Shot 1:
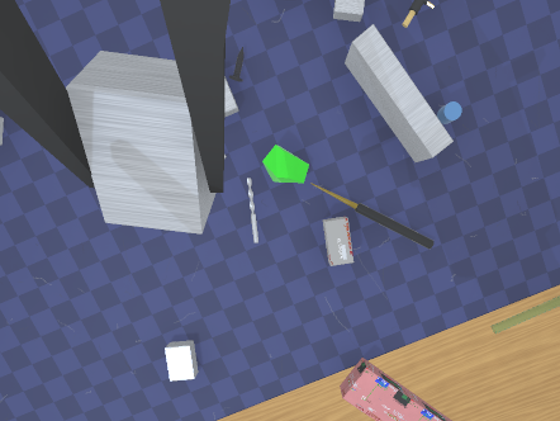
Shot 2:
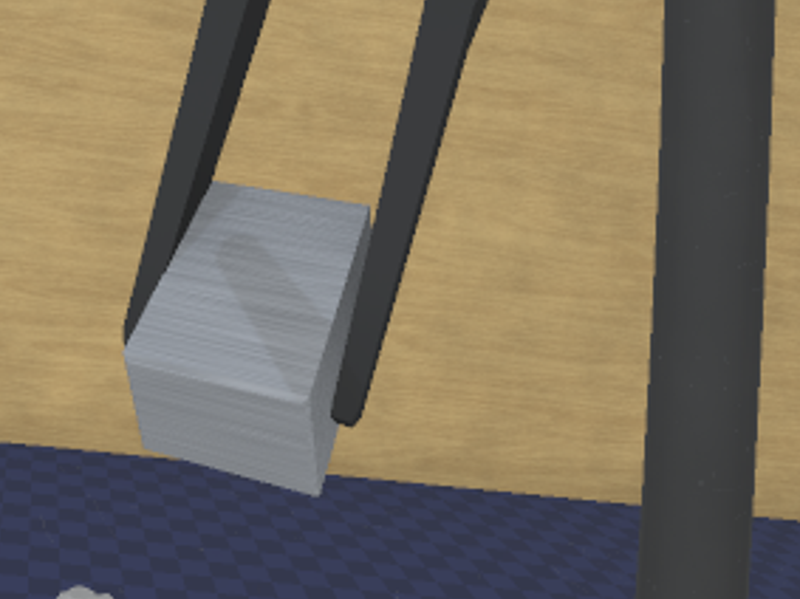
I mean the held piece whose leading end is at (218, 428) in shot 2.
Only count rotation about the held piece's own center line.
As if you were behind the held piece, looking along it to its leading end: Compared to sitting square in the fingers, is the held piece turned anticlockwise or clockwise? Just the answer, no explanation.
clockwise
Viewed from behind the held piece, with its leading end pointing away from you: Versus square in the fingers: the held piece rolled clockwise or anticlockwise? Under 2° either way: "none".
clockwise
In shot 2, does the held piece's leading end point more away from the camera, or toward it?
toward
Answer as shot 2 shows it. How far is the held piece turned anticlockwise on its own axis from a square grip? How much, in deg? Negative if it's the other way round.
8
